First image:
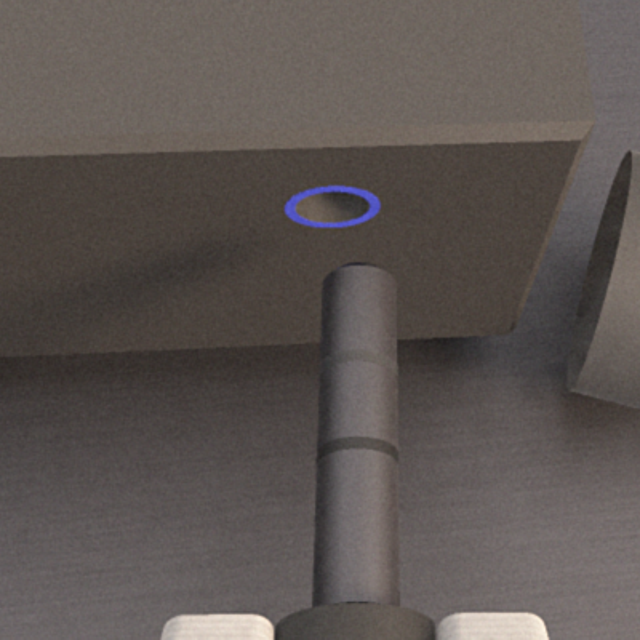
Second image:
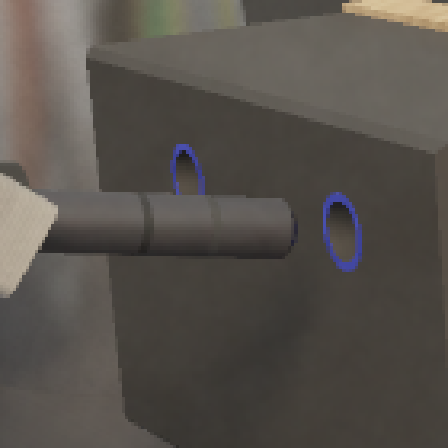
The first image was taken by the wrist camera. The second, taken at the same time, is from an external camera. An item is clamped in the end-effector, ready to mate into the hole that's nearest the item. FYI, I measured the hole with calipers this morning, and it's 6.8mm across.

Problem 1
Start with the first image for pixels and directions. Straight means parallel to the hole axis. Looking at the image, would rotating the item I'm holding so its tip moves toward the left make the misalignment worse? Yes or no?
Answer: No

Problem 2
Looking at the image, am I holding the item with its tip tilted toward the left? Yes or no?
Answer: No

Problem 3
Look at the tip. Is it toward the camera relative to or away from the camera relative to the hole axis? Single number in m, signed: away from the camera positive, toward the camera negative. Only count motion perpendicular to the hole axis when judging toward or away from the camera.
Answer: -0.0018

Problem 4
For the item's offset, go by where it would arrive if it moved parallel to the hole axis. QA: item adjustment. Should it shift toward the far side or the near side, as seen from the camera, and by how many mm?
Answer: Far side, 1.8 mm

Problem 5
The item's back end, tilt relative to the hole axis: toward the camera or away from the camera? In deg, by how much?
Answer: 11° toward

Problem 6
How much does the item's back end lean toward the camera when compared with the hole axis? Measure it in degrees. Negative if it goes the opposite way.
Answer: 11
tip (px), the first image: (359, 276)
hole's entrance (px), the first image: (332, 207)
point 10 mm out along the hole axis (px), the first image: (336, 312)
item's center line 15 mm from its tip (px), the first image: (357, 436)
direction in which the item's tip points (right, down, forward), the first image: [-0.03, -0.80, 0.60]
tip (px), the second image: (288, 229)
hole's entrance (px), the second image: (342, 232)
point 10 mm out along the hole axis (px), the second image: (259, 247)
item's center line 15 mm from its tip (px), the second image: (155, 224)
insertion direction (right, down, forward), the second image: [0.83, -0.23, 0.51]
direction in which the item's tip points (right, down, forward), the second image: [0.86, -0.03, 0.52]
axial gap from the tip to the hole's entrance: 0.0075 m
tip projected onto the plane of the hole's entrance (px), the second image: (350, 218)
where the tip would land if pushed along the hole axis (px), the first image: (355, 197)

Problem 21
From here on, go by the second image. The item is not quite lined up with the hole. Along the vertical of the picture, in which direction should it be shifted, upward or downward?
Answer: Downward

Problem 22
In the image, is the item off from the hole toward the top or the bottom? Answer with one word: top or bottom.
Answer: top
